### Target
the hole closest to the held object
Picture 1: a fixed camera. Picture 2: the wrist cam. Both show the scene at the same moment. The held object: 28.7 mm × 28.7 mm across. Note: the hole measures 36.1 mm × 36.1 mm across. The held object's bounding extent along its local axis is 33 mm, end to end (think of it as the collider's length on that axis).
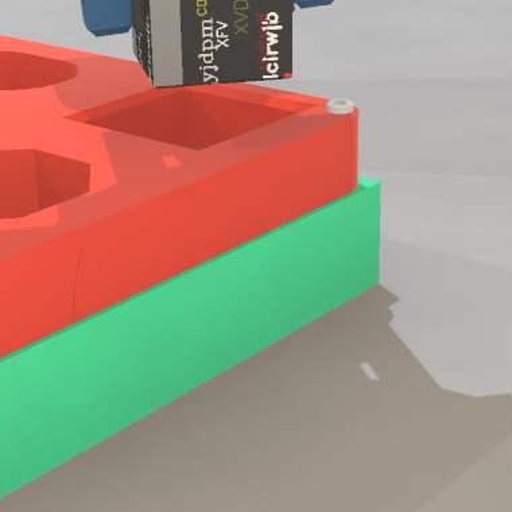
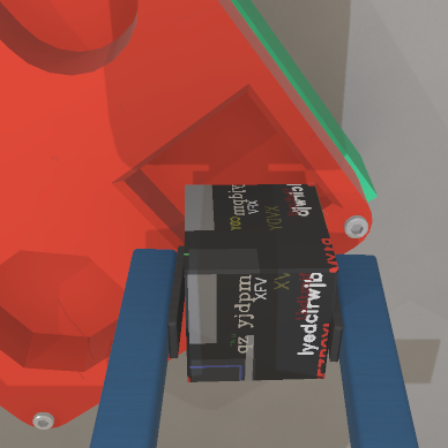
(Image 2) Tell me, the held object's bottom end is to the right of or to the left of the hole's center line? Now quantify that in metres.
0.0032 m right
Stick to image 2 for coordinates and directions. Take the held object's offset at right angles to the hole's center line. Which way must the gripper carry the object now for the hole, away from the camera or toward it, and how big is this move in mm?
Toward the camera, 5.3 mm.
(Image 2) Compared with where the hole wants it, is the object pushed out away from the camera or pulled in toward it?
Pushed out
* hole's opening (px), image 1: (190, 111)
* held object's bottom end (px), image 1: (210, 66)
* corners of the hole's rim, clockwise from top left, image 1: (73, 117), (184, 81), (306, 105), (197, 146)
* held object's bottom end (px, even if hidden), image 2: (248, 237)
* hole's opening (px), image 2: (230, 196)
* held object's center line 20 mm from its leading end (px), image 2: (254, 289)
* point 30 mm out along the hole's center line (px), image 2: (236, 267)
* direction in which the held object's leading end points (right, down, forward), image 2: [-0.08, -0.60, 0.80]
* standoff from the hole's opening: 0.0109 m
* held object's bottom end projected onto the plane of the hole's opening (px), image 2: (245, 213)
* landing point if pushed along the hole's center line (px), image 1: (211, 116)
